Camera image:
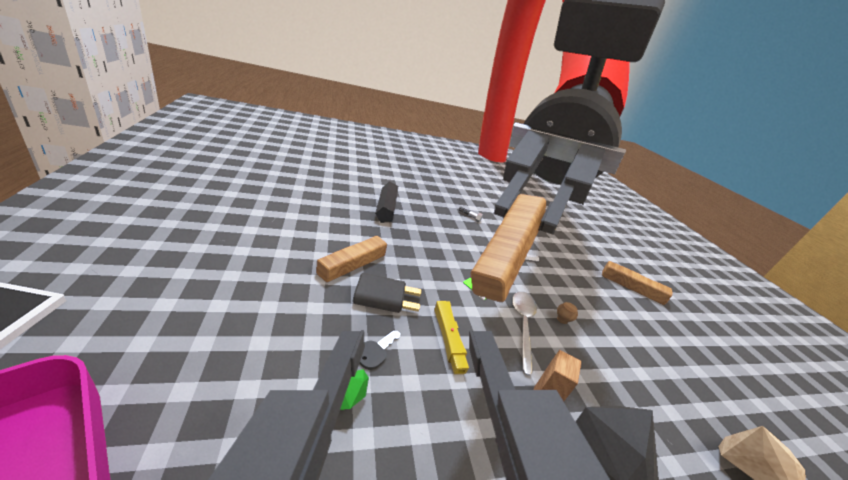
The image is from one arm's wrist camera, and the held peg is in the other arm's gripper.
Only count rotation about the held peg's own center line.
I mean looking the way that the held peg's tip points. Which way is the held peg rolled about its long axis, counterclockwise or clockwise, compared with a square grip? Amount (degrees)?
Clockwise, 11°
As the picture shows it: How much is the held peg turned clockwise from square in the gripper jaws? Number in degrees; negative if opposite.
-11
